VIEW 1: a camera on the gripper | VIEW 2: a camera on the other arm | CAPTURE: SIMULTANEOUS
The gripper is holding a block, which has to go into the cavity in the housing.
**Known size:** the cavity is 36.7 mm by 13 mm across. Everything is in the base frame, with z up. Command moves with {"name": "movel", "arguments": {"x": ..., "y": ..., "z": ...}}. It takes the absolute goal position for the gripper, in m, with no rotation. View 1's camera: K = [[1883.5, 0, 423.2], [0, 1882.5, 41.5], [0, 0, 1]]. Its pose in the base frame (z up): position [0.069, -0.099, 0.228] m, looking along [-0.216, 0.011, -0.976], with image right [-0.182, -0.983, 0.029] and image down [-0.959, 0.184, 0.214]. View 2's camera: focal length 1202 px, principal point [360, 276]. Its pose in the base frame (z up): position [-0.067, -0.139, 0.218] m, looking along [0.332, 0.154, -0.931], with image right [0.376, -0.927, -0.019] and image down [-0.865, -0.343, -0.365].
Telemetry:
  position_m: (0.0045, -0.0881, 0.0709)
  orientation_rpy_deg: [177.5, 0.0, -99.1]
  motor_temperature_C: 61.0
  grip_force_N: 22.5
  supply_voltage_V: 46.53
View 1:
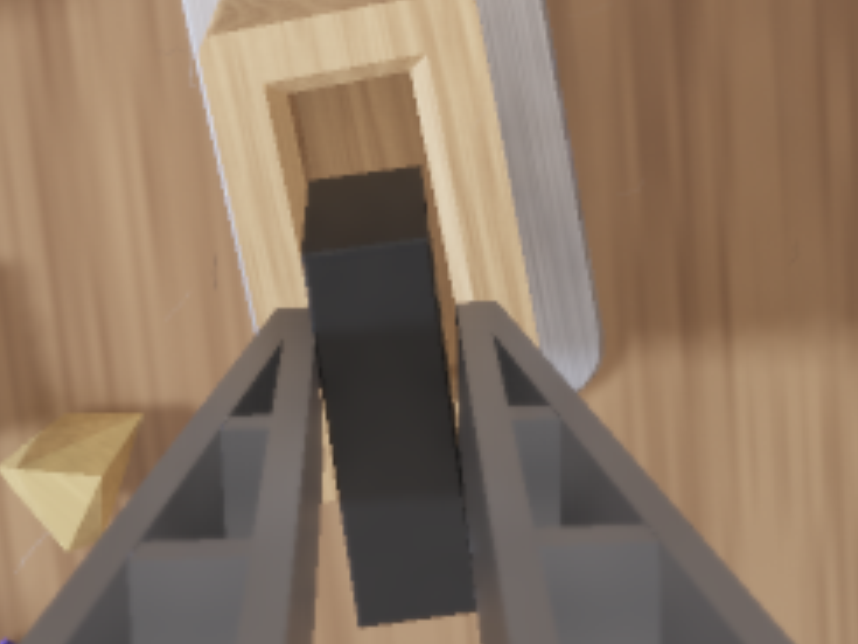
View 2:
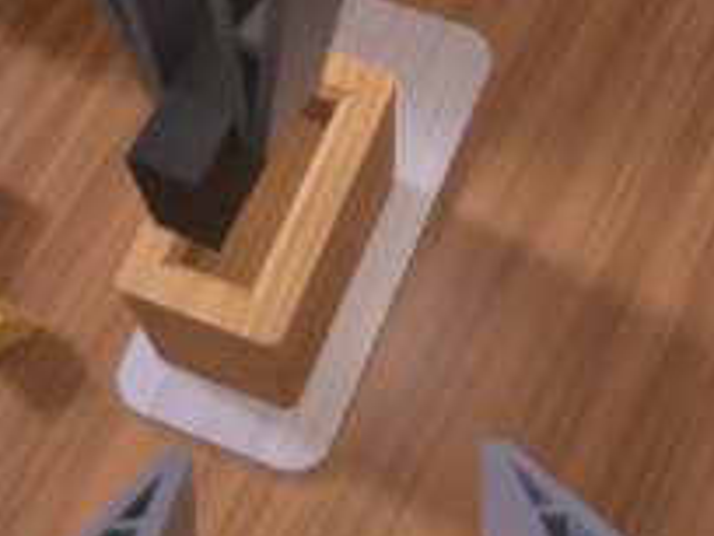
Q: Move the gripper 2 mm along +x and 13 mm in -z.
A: {"name": "movel", "arguments": {"x": 0.0065, "y": -0.0881, "z": 0.0579}}
